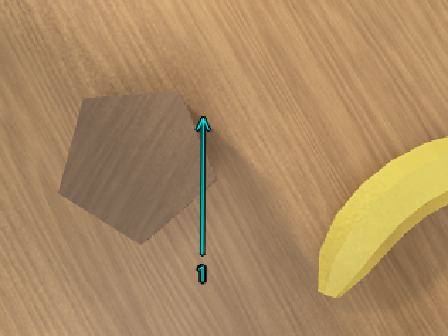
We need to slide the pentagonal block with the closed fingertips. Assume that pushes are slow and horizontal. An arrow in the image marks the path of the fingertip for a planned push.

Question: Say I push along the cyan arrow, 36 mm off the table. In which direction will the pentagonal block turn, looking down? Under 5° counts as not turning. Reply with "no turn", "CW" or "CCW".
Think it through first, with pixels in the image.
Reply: The push goes from (202, 254) to (203, 118).
In the image, it goes mostly up.
The center of mass is at (142, 162). Projected to the push's height, it's at (137, 161).
The push's line passes right of the center of mass.
Pushing up, right of the center of mass, turns it counterclockwise.
Answer: CCW
